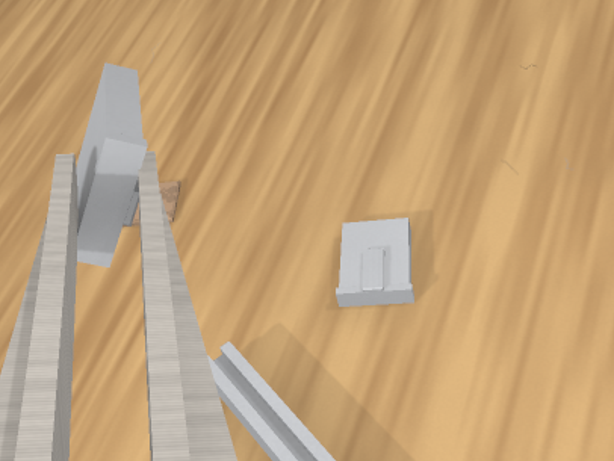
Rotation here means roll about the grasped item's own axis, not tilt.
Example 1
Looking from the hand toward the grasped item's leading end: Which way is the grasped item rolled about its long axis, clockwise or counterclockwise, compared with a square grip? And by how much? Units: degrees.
Clockwise, 17 degrees
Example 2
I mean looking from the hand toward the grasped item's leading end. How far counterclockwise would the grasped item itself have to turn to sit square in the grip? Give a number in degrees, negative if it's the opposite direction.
+17
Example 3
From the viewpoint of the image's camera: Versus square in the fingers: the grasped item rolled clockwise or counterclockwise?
Clockwise
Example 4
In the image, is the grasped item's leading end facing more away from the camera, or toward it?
Away
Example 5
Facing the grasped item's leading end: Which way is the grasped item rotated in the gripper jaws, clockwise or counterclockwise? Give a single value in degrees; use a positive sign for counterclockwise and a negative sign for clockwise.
+17
